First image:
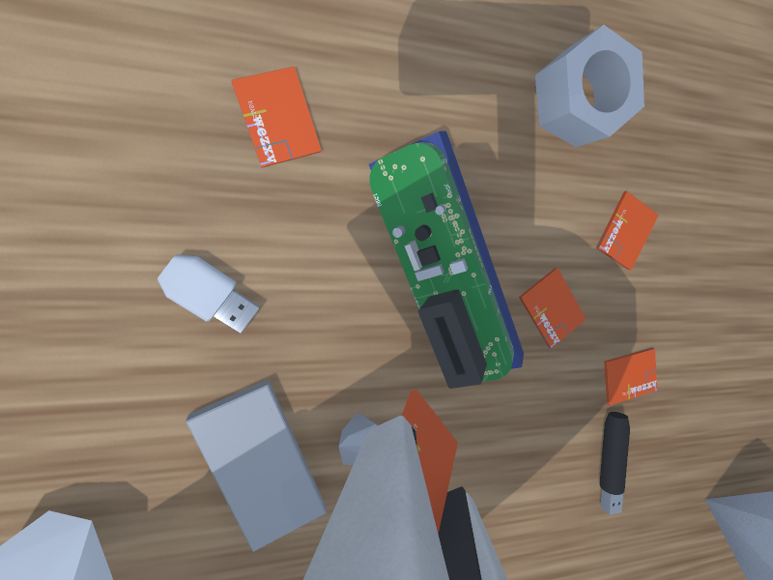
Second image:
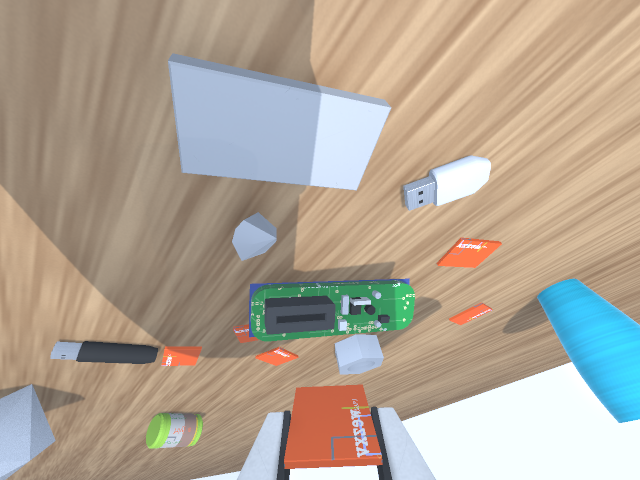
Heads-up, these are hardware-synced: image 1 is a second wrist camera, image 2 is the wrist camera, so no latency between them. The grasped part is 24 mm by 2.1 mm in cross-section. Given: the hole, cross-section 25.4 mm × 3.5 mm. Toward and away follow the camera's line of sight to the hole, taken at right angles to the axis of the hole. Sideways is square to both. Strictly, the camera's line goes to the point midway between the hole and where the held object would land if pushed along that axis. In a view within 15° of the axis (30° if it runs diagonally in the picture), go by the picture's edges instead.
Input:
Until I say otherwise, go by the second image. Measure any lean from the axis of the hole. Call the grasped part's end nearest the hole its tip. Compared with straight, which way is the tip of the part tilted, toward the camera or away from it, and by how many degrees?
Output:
Away from the camera, 12°
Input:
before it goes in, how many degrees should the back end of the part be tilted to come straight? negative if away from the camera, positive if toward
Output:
-12°
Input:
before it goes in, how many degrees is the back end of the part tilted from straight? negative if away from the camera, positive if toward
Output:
+12°
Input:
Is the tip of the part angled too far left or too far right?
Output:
Too far right
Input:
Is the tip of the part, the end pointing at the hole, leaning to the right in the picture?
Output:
Yes
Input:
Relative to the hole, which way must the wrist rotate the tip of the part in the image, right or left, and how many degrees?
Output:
Left, 12 degrees
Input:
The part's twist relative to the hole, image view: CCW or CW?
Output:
CCW
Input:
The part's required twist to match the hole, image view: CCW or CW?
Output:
CW
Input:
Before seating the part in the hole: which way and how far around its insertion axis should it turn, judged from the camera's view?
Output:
clockwise 5°
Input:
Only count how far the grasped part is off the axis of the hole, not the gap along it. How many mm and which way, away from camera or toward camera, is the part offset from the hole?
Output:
6.8 mm away from the camera.
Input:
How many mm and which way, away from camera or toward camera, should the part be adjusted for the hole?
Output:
6.8 mm toward the camera.
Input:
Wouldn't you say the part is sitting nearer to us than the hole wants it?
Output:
No
